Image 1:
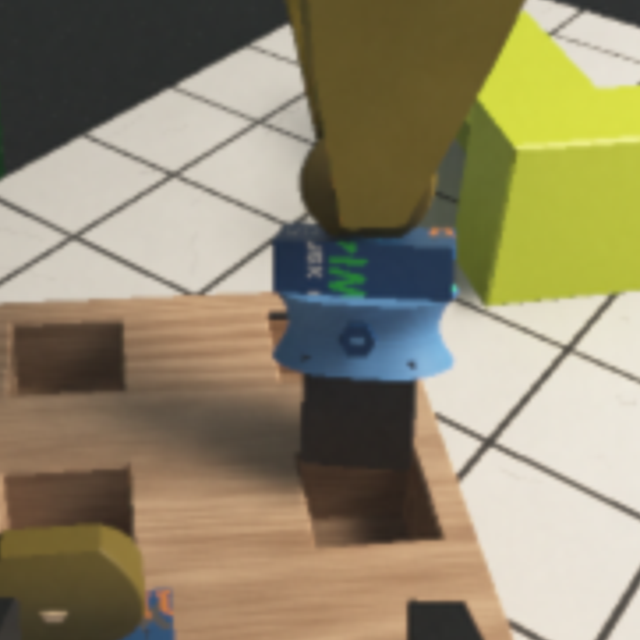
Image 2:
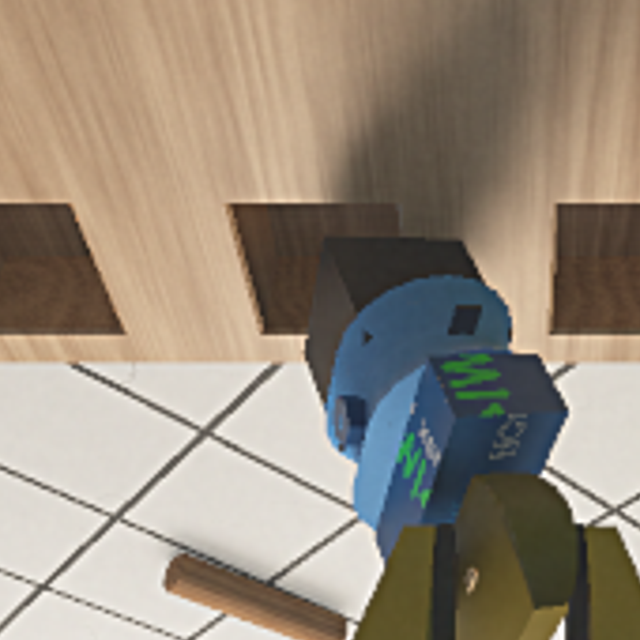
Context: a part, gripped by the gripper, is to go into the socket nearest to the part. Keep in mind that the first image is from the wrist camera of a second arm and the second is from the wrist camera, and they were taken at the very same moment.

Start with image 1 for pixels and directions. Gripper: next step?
Swing the part's back end 5° right and 20° closer to the camera, pivoting on its tip. Roll it 18° counterclockwise, as seen from its back end. Move the part 2.5 mm right and 8.3 mm closer to the camera. Then guide it straight in.
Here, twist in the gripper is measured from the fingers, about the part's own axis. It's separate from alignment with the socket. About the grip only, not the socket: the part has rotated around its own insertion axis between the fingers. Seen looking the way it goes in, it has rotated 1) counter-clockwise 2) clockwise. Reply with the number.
2
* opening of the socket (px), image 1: x=366, y=494
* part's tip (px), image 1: x=360, y=447
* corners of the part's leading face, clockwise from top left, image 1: x=316, y=424, x=413, y=431, x=407, y=471, x=303, y=463
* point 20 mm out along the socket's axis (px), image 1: x=376, y=420
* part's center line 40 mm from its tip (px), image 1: x=365, y=256
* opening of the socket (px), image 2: x=326, y=273
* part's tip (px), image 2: x=379, y=293
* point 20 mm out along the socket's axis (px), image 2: x=312, y=365
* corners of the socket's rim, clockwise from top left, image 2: x=229, y=206, x=397, y=206, x=410, y=332, x=263, y=332
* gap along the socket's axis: 4.7 mm
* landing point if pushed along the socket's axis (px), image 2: x=381, y=273
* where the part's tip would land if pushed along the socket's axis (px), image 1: x=358, y=463
